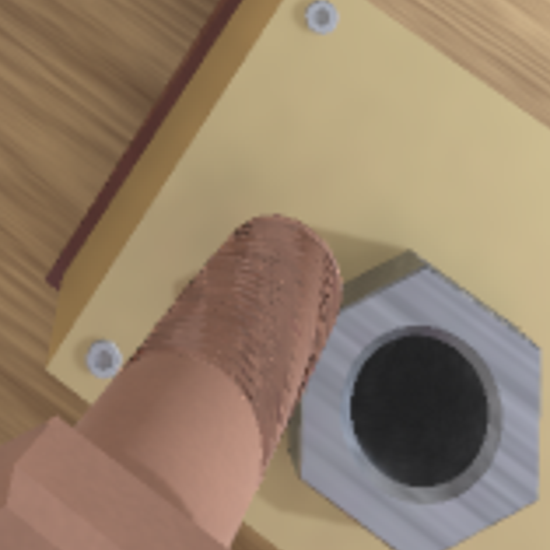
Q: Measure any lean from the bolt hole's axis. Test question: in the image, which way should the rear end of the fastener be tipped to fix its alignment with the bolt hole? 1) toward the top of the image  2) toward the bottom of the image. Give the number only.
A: 1
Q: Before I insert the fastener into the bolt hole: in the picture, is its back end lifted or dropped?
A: Dropped
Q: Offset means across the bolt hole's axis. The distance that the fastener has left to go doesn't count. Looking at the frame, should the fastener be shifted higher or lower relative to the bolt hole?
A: Lower
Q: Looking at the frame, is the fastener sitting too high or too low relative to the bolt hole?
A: Too high
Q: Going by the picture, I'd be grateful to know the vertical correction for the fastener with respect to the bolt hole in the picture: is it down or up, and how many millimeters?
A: Down, 16.7 mm
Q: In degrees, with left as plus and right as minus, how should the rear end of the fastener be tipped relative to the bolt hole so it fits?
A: -15°
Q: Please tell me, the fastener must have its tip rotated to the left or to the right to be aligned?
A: To the left.
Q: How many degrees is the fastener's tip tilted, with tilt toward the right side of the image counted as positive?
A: 15°
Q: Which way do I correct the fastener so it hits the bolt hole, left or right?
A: right
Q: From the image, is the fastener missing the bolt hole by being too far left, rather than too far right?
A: Yes
